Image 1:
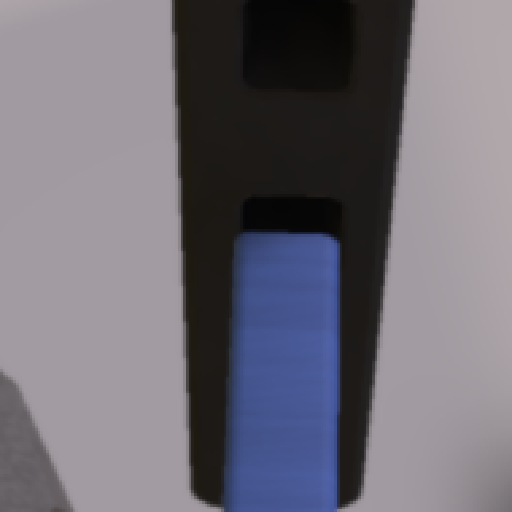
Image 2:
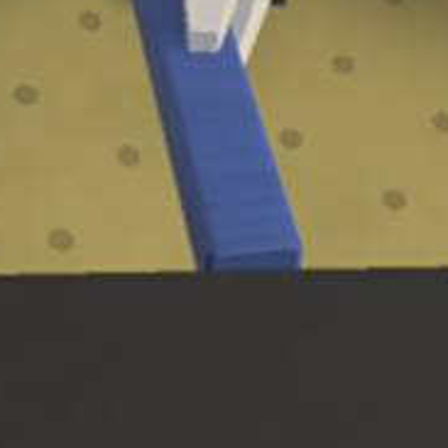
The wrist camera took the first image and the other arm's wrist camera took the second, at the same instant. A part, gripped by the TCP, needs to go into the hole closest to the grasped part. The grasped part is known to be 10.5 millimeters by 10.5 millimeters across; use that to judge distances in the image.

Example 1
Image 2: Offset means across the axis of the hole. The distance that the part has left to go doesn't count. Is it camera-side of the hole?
No.
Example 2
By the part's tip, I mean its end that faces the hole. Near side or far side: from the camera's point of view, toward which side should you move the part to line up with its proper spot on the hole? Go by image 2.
Near side
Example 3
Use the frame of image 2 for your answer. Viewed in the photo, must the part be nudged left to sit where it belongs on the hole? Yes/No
Yes
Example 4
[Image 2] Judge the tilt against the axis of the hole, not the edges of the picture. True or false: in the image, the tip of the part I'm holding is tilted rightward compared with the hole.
True
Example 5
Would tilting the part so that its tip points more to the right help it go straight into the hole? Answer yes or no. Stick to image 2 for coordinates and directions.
no
